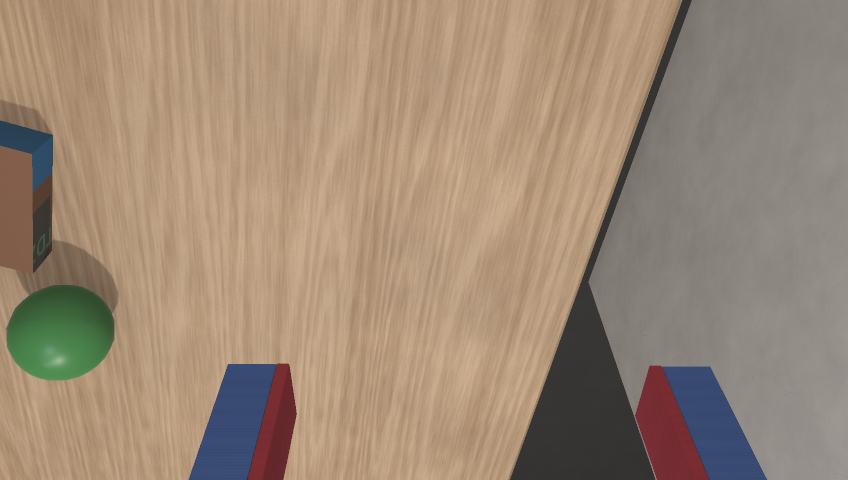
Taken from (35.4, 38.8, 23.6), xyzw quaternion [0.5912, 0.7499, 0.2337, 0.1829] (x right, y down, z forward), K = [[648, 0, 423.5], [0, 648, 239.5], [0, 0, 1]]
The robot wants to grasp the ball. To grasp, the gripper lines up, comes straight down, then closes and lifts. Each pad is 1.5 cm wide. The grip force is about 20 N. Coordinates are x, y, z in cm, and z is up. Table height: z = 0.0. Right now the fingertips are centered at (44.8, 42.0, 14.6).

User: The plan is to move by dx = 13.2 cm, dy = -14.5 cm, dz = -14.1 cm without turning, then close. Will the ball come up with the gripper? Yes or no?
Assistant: Yes

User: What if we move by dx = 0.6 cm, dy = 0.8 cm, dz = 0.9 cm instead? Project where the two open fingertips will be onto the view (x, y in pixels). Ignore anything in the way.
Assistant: (324, 449) and (680, 451)

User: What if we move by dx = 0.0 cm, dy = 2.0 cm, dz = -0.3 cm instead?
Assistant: (393, 394) and (728, 396)

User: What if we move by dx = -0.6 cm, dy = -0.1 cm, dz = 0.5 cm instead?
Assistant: (289, 384) and (658, 386)

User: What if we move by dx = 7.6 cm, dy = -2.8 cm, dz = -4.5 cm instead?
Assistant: (198, 428) and (419, 429)

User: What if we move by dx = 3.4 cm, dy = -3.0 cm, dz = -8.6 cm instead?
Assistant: (234, 247) and (444, 249)

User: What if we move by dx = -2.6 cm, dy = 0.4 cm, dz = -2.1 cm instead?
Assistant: (345, 230) and (683, 233)

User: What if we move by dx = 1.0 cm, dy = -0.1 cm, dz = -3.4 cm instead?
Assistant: (306, 312) and (582, 313)
